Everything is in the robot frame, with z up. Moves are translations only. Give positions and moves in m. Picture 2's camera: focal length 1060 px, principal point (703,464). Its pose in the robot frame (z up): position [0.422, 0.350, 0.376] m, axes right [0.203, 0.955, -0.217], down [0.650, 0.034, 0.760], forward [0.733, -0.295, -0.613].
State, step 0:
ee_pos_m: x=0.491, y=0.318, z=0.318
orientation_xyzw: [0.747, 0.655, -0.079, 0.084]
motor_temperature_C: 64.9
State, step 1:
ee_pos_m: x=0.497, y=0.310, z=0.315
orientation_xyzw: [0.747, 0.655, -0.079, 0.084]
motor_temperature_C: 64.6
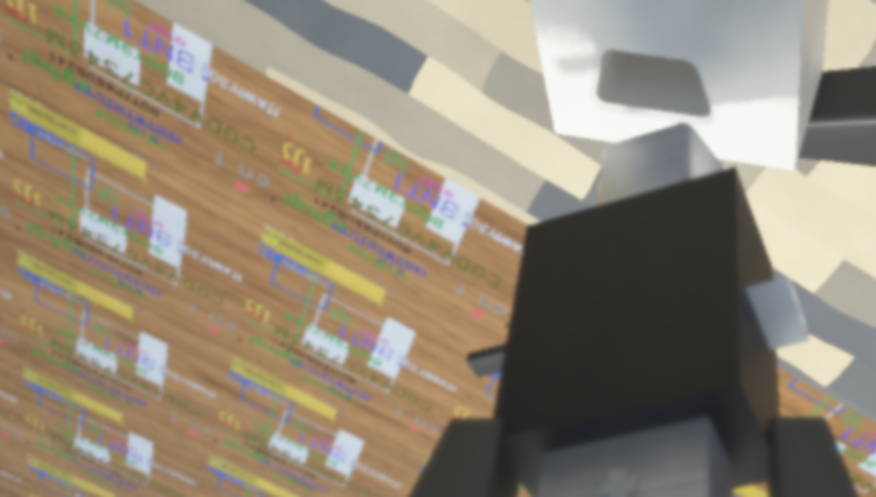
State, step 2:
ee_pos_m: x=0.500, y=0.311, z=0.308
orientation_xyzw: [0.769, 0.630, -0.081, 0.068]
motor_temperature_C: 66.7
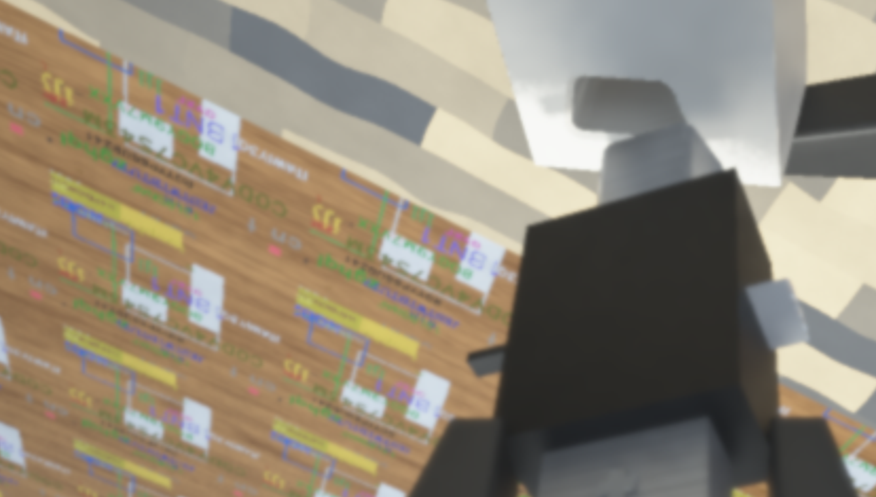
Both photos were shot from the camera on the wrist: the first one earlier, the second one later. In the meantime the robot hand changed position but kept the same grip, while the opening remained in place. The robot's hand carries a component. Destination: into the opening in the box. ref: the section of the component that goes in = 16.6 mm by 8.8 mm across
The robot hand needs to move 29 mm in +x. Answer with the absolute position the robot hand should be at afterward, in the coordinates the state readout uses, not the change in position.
x=0.529, y=0.311, z=0.308
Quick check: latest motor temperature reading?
66.7 C
